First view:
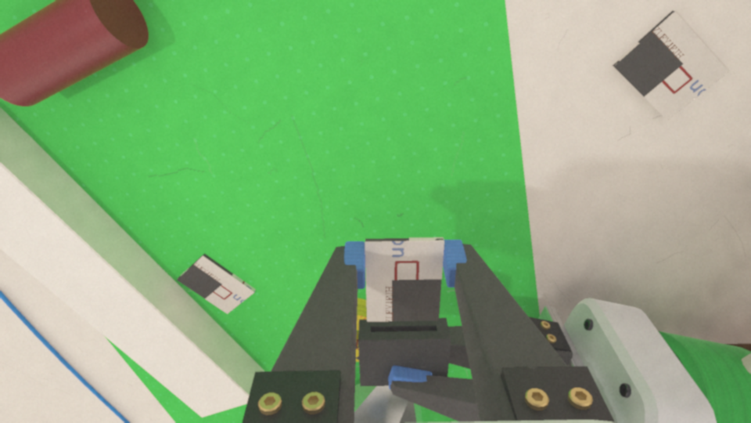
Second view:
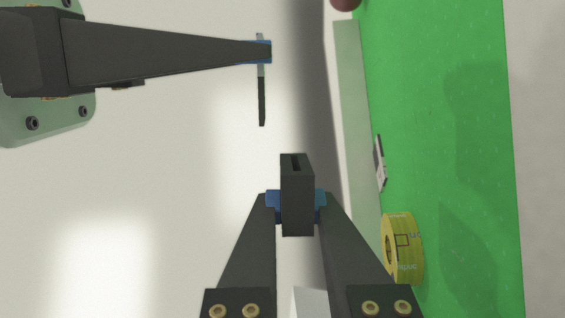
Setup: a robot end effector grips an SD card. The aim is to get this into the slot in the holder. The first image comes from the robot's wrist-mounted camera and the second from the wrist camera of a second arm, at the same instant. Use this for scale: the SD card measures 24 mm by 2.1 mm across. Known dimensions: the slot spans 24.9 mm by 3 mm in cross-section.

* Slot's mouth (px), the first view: (403, 328)
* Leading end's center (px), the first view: (402, 319)
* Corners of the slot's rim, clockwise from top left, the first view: (370, 326), (436, 325), (437, 330), (370, 332)
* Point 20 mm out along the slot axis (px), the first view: (404, 286)
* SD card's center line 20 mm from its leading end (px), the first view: (403, 271)
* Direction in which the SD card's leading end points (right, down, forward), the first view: [0.01, 0.87, 0.50]
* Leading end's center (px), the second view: (262, 121)
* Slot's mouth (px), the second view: (295, 162)
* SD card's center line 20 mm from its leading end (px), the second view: (261, 69)
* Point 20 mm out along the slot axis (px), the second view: (295, 112)
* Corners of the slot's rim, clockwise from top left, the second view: (290, 155), (297, 155), (301, 170), (293, 171)
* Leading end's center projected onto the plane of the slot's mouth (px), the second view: (263, 162)
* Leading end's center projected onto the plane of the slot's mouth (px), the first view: (402, 354)
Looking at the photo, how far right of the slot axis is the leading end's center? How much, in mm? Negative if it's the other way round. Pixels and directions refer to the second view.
-12.7
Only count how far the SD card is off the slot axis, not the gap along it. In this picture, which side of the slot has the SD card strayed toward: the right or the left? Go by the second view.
It has strayed toward the left.
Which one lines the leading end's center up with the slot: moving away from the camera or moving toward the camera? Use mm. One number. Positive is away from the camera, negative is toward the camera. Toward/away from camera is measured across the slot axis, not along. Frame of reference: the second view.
-1.0
